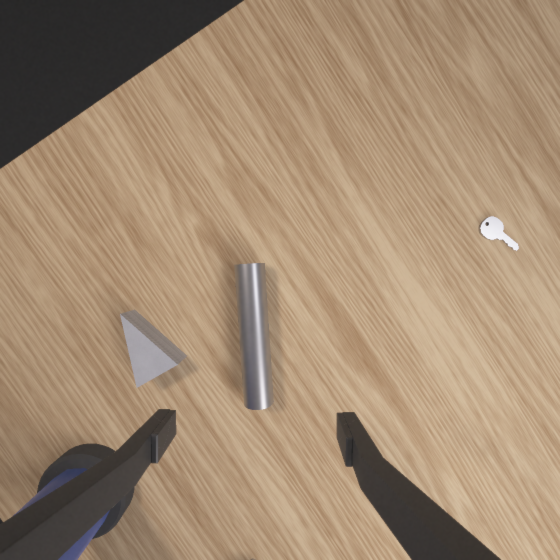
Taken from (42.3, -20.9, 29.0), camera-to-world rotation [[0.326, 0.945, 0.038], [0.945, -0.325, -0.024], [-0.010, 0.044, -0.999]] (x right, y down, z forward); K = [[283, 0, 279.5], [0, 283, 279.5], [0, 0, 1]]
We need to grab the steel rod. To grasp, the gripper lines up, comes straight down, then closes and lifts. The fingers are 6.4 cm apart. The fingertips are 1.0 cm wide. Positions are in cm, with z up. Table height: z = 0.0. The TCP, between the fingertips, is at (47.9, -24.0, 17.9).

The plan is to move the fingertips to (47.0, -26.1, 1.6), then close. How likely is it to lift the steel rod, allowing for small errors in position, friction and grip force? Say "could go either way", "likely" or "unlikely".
could go either way

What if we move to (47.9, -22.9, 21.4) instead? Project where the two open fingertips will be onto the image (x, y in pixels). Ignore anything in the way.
(167, 477) and (398, 481)

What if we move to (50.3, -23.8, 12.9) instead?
(226, 412) and (336, 413)

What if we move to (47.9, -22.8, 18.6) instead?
(199, 421) and (370, 424)

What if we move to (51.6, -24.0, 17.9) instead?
(207, 506) and (365, 509)
